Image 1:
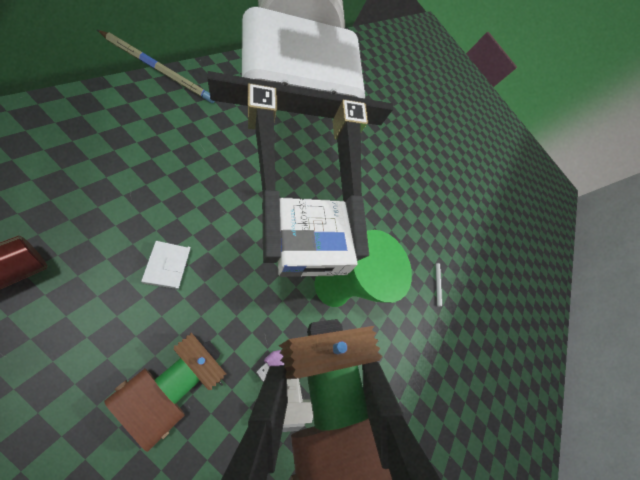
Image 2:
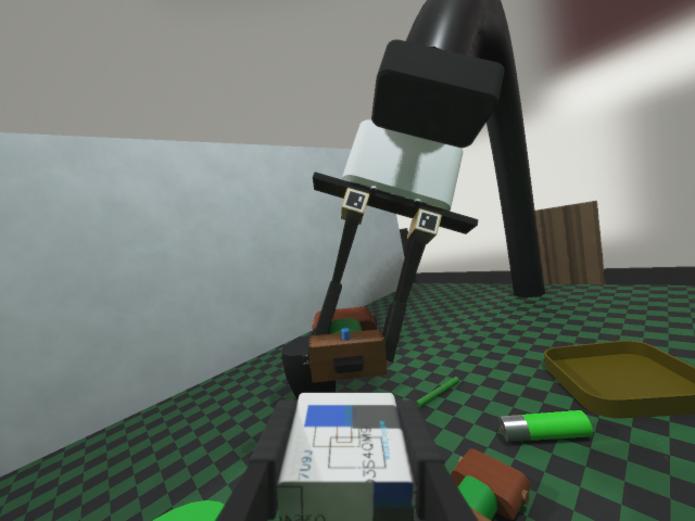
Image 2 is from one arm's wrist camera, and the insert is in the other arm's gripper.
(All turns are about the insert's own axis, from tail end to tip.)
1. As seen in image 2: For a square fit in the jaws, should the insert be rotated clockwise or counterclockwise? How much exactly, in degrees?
clockwise, 20 degrees
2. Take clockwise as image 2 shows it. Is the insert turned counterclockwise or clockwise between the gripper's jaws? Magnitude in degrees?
counterclockwise, 20 degrees
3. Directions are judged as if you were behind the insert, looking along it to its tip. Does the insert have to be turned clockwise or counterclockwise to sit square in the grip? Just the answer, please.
counterclockwise
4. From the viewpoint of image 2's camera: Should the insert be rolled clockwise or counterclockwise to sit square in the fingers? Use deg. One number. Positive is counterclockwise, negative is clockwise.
-20
